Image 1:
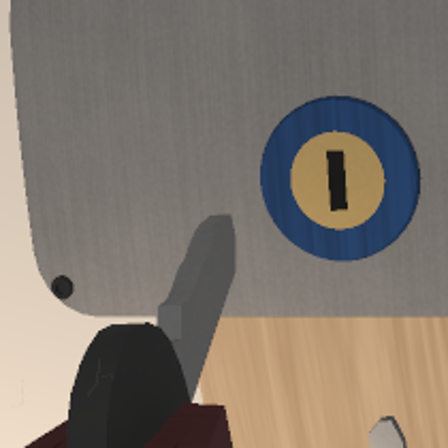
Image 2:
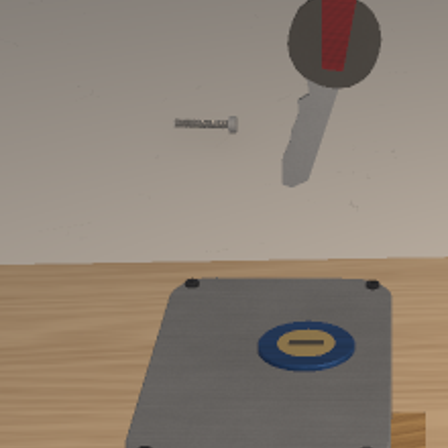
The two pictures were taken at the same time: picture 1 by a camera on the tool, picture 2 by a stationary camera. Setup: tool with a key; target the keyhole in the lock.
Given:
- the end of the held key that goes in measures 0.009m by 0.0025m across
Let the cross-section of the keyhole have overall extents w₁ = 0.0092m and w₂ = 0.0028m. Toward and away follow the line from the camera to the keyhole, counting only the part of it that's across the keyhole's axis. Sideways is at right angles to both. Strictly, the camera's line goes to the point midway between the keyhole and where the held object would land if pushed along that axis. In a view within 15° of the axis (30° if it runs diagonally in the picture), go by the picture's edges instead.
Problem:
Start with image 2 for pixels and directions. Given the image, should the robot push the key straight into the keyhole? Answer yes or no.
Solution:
No. Swing the key's back end 19 deg to the left and 6 deg nearer to the camera, pivoting on its tip. Shift the key 3.7 mm to the right. Then guide it straight in.
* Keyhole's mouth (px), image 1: (337, 180)
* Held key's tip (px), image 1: (222, 224)
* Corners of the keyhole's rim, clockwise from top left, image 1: (326, 150), (343, 150), (347, 210), (330, 210)
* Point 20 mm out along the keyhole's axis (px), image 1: (294, 209)
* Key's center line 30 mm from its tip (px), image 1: (156, 399)
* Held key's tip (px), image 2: (287, 184)
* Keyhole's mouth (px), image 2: (306, 342)
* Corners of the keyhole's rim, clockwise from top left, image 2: (288, 340), (324, 340), (323, 345), (288, 345)
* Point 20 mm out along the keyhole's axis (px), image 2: (304, 273)
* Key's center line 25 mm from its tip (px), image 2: (318, 89)
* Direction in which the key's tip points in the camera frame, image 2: [-0.34, 0.88, 0.33]
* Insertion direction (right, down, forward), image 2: [-0.02, 0.88, 0.47]
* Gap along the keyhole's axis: 44.2 mm
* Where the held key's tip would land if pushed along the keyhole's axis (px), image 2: (291, 343)
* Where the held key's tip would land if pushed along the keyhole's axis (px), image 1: (334, 156)
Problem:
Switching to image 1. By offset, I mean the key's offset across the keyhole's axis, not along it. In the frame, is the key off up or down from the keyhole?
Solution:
up
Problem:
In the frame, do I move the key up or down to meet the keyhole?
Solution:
down
